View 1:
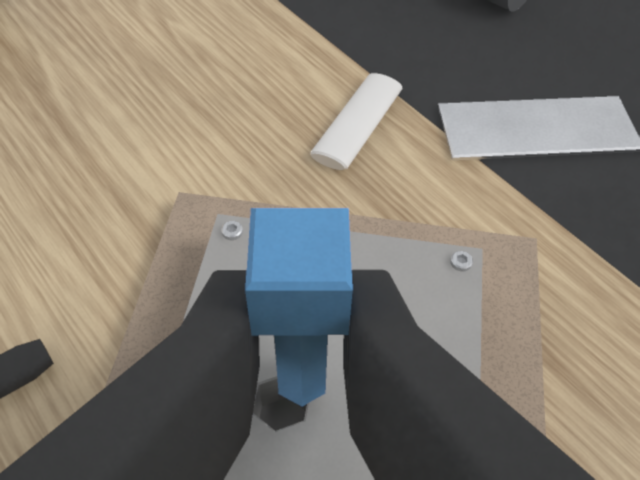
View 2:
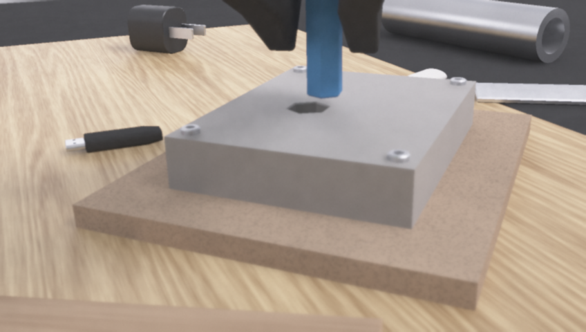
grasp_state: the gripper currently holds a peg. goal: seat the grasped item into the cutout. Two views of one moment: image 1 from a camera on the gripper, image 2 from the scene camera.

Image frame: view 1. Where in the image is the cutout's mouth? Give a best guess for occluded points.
(281, 401)
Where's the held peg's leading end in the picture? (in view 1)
(302, 382)
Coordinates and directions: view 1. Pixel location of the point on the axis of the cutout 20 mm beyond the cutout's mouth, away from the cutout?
(277, 361)
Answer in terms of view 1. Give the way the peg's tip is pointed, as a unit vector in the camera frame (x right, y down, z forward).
[-0.01, 0.60, 0.80]
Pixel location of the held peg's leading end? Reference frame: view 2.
(324, 94)
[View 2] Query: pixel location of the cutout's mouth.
(308, 107)
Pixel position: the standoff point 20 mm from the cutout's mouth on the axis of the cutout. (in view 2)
(307, 45)
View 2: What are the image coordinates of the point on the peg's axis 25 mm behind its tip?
(324, 15)
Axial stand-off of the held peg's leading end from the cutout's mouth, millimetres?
3.8 mm
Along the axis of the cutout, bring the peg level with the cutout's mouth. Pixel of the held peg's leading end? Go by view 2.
(324, 105)
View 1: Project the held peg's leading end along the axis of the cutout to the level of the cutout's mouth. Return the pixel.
(302, 389)
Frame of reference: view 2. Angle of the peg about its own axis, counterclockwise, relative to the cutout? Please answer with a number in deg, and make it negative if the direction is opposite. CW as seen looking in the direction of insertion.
10
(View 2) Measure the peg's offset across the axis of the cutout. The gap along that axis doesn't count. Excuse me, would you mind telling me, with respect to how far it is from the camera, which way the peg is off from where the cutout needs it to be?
Too far from the camera
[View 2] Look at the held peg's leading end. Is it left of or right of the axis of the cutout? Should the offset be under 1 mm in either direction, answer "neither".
right
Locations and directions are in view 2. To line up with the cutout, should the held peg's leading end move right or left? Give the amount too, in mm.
left, 5.4 mm
